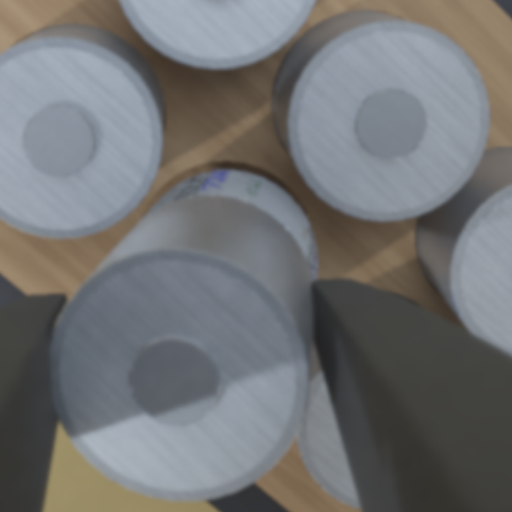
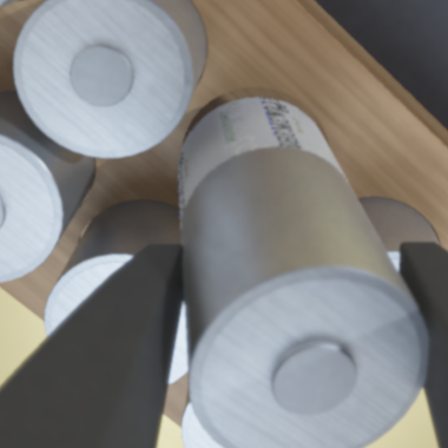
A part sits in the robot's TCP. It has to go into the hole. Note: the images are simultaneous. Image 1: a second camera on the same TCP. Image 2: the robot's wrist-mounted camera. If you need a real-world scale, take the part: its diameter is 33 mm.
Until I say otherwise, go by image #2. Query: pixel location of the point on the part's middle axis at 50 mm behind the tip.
(297, 319)
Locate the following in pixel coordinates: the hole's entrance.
(255, 158)
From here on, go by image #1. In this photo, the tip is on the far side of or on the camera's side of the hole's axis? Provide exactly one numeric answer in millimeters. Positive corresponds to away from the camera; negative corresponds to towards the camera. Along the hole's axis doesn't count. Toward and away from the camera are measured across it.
0.3
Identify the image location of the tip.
(227, 258)
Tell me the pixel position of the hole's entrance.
(224, 248)
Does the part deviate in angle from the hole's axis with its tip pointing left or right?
right
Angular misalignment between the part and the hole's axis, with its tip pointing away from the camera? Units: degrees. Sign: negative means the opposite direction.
5
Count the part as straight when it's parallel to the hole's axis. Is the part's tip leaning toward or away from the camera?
It's leaning away from the camera.
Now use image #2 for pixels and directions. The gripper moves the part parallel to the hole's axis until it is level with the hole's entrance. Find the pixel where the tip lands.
(254, 157)
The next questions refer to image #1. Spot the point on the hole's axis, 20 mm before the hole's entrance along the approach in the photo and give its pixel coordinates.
(230, 282)
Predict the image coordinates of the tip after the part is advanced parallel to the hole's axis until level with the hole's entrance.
(225, 249)
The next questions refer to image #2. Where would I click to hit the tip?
(253, 167)
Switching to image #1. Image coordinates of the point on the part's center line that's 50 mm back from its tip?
(188, 348)
